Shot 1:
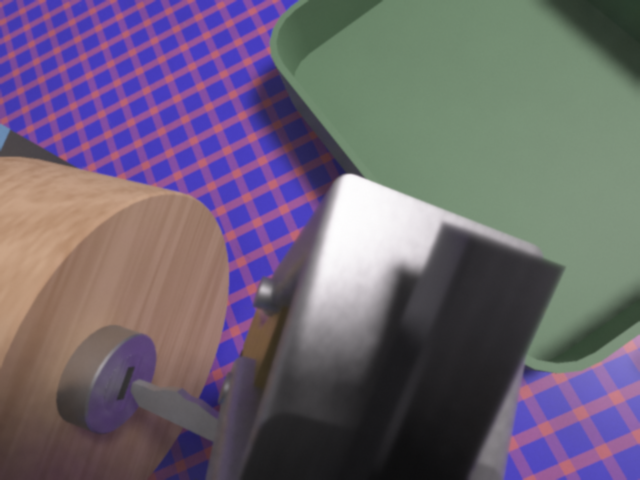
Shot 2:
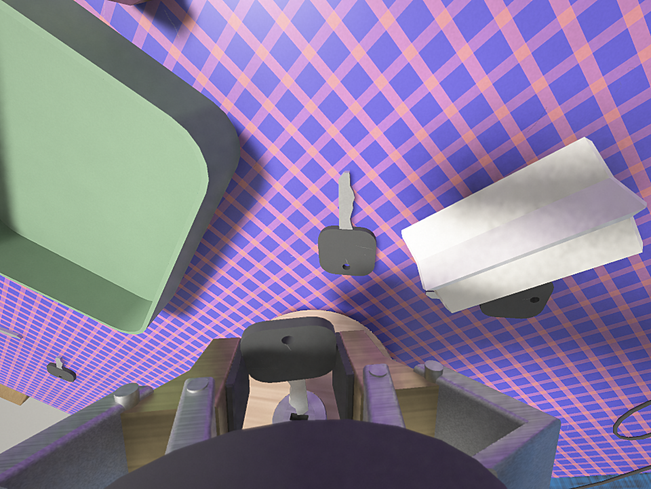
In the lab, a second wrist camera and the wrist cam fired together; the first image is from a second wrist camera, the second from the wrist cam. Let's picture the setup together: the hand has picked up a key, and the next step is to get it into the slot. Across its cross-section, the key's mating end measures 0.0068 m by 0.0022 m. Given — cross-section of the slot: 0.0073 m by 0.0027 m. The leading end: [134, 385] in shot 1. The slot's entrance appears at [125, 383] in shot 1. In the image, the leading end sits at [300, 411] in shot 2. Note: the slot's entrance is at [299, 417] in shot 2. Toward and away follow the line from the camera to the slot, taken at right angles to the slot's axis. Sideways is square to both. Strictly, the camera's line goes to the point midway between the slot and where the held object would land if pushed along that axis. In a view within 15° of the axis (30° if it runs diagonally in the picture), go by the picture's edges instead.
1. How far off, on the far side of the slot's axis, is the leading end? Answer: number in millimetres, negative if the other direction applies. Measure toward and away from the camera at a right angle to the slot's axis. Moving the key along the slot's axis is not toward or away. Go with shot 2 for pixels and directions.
1.3

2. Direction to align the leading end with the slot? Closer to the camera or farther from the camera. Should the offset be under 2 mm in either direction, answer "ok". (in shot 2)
ok

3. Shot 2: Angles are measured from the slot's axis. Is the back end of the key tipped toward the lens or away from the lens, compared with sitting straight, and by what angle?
Toward the lens, 2°

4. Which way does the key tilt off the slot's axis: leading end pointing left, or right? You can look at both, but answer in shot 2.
Left

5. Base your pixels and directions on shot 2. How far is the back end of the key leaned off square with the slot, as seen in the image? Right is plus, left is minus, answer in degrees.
4°

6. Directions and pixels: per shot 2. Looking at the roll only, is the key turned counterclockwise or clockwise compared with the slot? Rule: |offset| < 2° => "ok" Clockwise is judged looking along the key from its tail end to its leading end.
Counterclockwise

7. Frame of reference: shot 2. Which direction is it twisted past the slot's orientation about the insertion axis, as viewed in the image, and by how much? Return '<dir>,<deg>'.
counterclockwise,16

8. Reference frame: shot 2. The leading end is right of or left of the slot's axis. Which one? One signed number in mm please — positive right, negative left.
1.0

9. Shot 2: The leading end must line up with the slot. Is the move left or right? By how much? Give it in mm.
1.0 mm left
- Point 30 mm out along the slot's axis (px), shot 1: [248, 428]
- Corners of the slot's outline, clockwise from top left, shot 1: [127, 366], [135, 366], [123, 399], [115, 400]
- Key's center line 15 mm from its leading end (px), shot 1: [191, 411]
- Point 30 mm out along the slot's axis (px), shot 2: [286, 377]
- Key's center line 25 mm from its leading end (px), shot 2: [295, 378]
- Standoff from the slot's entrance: 1.3 mm
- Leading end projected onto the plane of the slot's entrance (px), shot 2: [300, 413]
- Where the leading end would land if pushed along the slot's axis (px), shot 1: [130, 383]
